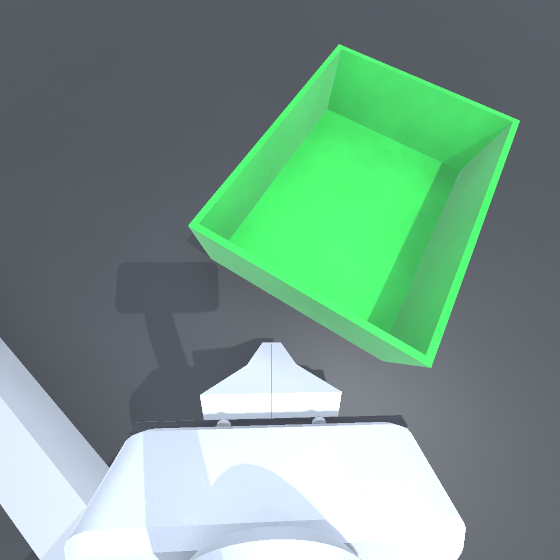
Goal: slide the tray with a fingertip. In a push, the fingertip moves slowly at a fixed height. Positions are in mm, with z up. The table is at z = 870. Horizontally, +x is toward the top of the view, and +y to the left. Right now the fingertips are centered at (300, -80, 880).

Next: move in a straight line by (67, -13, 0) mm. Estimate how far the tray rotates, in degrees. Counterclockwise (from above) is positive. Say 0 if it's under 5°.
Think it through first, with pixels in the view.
The push goes from (271, 347) to (291, 248).
In the view, it goes mostly up.
The center of mass is at (355, 199). Projected to the push's height, it's at (352, 204).
The push's line passes left of the center of mass.
Pushing up, left of the center of mass, turns it clockwise.
Answer: -9
